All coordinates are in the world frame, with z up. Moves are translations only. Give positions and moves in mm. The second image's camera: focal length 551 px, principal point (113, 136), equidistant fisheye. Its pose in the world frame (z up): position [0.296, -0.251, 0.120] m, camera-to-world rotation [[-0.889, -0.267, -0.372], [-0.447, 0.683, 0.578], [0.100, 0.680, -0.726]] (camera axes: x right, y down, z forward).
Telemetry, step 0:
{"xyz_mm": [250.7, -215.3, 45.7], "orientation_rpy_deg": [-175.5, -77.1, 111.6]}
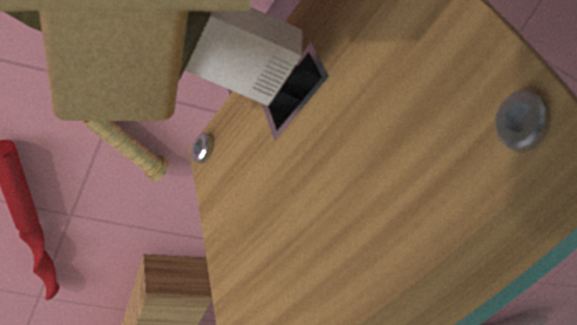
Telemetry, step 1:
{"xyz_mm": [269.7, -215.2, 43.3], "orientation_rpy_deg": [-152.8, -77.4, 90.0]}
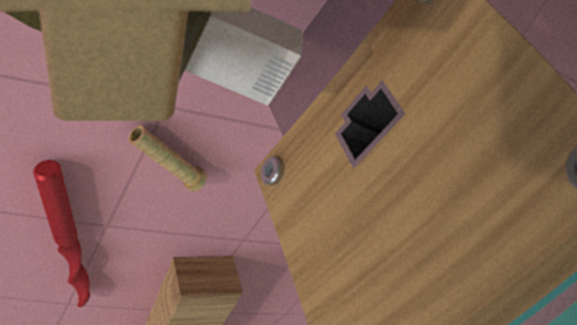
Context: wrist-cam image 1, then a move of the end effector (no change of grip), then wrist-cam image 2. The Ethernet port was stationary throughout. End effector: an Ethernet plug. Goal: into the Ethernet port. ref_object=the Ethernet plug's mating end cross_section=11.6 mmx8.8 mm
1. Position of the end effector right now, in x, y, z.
[269.7, -215.2, 43.3]
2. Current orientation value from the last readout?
[-152.8, -77.4, 90.0]
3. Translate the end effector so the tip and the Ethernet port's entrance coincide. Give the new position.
[245.9, -212.1, 43.2]
